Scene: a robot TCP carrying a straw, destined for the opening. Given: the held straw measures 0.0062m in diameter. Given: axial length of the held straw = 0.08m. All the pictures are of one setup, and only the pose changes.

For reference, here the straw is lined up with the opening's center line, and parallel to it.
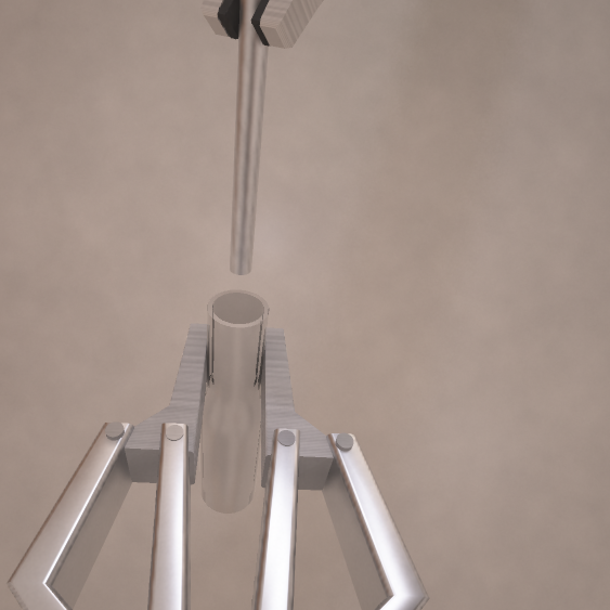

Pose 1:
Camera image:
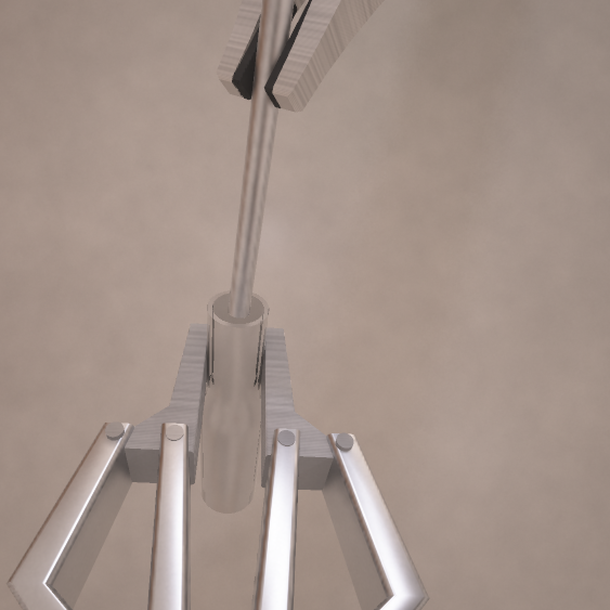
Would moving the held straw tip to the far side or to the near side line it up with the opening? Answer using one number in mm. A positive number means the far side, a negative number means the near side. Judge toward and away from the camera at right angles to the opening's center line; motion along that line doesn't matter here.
5.3
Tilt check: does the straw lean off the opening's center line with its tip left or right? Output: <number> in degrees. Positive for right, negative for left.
-3
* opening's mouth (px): (238, 307)
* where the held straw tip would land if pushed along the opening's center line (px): (238, 318)

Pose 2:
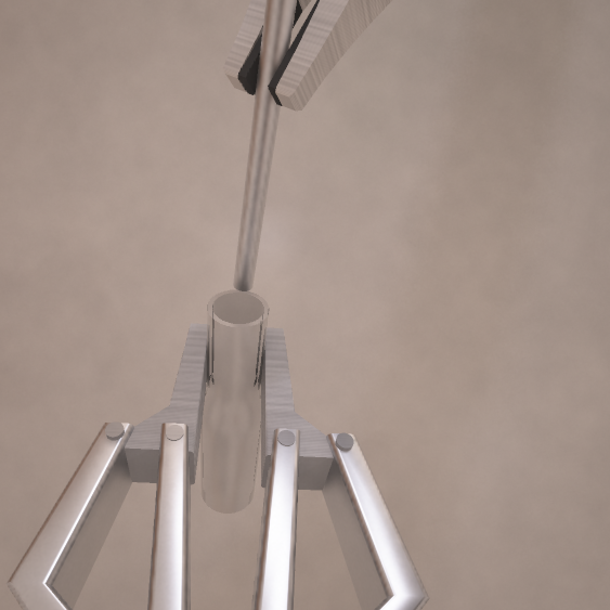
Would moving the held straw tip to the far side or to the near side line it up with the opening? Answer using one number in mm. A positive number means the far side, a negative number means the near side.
-9.3
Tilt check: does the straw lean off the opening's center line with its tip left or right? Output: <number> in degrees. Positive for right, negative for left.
-3
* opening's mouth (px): (238, 307)
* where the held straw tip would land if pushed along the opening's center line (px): (242, 289)

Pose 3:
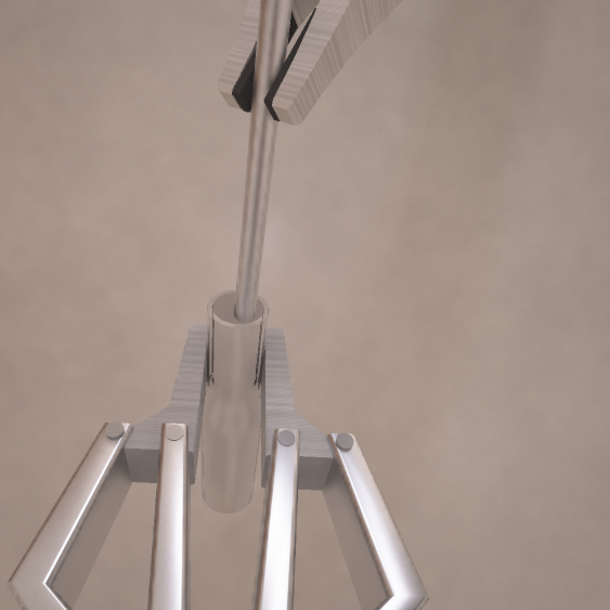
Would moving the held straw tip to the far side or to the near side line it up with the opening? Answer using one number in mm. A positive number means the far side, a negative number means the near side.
3.9
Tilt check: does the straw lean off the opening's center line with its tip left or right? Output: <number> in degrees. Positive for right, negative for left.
-1
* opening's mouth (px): (238, 307)
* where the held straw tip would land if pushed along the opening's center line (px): (244, 316)

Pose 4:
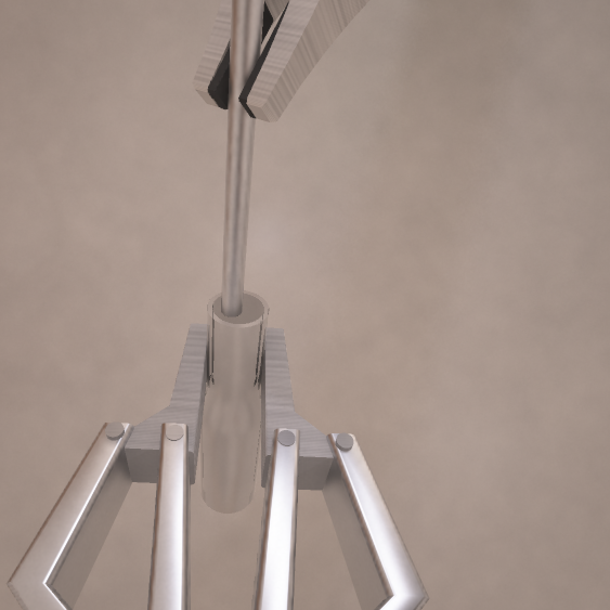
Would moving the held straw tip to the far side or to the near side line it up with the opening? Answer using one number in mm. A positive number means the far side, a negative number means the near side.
2.2
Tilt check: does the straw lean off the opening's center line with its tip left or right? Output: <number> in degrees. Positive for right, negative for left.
0
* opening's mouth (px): (238, 307)
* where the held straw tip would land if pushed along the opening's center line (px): (231, 311)
